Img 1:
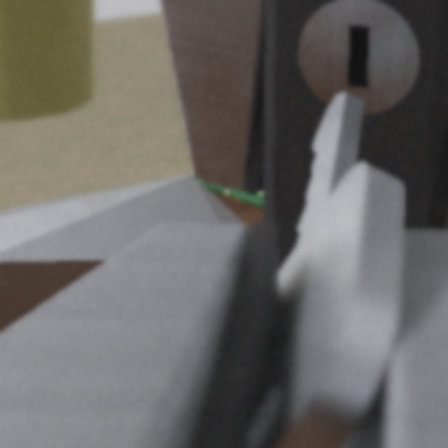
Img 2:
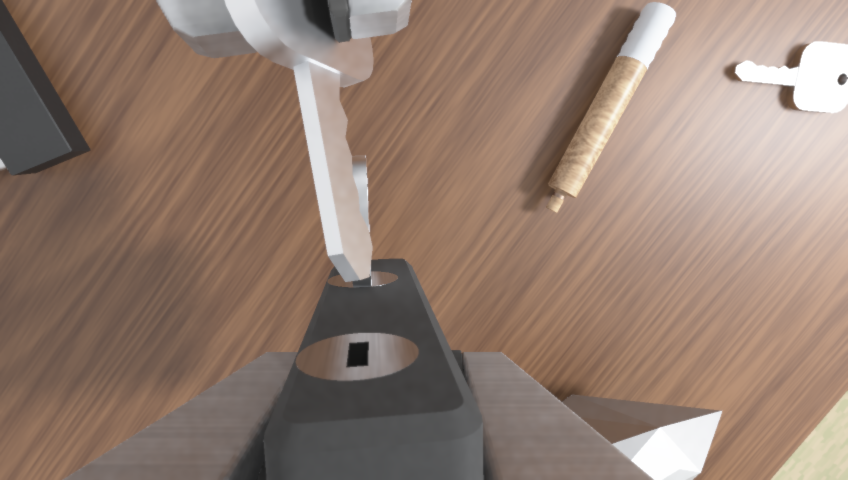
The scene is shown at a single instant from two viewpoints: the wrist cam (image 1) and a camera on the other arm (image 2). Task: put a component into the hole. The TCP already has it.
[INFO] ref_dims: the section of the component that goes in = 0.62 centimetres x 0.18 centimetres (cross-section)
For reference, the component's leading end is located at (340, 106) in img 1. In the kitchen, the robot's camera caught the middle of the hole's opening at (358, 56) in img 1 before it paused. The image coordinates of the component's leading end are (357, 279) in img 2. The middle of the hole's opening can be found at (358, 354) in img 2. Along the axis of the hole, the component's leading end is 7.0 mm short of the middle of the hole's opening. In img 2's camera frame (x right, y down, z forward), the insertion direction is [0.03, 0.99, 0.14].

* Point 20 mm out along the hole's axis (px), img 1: (308, 131)
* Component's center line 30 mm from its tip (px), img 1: (302, 329)
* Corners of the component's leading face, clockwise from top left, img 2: (345, 282), (354, 278), (369, 276), (360, 279)
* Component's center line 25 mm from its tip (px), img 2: (314, 41)
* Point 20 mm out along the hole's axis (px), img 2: (348, 151)
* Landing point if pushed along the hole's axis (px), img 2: (360, 344)
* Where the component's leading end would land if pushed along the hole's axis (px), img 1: (356, 81)

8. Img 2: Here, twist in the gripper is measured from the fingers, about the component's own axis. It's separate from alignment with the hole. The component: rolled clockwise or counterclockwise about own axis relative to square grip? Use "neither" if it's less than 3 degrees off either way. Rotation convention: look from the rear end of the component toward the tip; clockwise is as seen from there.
Clockwise

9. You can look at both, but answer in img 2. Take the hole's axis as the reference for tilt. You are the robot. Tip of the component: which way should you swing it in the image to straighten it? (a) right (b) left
b

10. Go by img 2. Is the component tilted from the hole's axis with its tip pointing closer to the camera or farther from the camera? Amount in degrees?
Closer, 8 degrees

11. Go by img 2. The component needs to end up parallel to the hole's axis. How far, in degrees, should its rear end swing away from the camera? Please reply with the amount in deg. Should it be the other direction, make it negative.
-8

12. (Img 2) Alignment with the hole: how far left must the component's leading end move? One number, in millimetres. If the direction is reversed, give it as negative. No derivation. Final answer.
0

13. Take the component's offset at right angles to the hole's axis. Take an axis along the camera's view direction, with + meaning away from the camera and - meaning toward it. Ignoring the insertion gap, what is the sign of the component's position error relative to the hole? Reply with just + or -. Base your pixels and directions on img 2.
+

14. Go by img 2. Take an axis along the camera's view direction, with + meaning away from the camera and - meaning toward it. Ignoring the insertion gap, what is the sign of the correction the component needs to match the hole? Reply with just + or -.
-

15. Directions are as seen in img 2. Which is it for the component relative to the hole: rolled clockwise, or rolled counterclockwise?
Clockwise

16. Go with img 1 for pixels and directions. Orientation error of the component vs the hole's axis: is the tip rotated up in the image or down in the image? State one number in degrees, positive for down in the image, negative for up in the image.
-8

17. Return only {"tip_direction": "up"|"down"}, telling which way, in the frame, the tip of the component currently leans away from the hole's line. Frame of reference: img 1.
{"tip_direction": "up"}
